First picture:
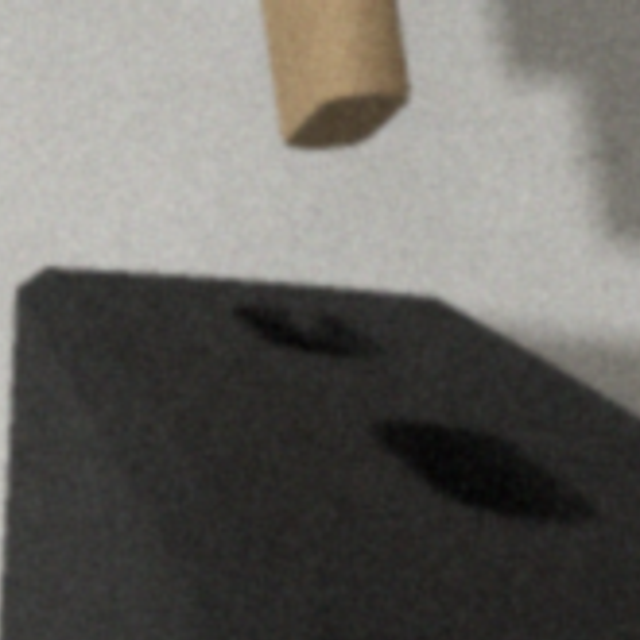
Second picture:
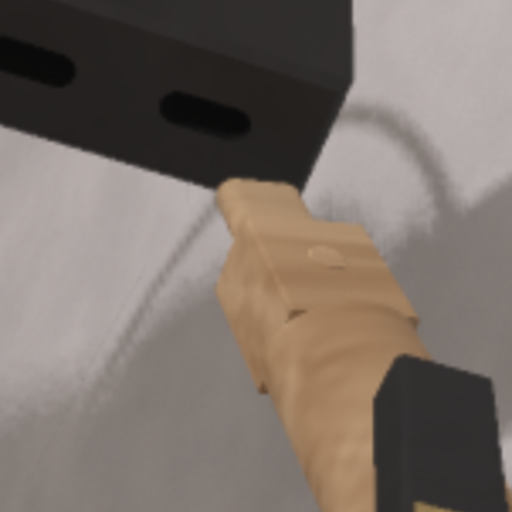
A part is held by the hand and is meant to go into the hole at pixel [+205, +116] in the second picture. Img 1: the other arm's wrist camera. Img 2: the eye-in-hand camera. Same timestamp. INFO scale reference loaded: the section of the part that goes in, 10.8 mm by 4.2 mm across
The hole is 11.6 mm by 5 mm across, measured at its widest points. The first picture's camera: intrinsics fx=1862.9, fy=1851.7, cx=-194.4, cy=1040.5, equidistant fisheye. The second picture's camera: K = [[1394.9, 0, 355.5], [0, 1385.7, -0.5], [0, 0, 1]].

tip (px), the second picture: (256, 195)
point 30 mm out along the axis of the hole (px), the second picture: (178, 277)

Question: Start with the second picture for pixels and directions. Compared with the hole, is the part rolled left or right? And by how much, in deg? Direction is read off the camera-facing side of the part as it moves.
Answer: 0°
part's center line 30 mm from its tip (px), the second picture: (343, 362)
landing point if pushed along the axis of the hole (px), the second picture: (260, 155)
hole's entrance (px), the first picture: (307, 330)
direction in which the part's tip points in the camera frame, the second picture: [-0.35, -0.45, 0.82]

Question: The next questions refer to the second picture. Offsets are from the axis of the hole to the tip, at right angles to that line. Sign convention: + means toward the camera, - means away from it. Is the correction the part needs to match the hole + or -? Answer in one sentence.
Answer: The correction is +.

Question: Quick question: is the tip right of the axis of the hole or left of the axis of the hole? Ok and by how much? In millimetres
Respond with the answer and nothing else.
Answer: right, 7.4 mm

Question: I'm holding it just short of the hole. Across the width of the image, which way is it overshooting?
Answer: To the right.
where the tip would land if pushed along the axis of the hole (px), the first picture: (329, 303)
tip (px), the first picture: (344, 123)

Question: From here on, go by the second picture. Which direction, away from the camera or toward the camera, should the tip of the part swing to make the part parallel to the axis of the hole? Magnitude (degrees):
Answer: toward, 3°

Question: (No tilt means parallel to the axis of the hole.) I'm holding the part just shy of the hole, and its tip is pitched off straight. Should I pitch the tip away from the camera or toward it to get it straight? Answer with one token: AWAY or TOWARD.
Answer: TOWARD

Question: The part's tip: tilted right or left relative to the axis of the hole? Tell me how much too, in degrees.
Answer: left, 20°

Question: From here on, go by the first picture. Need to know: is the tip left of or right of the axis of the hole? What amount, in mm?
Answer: right, 0.8 mm

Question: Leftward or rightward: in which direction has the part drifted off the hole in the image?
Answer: Rightward
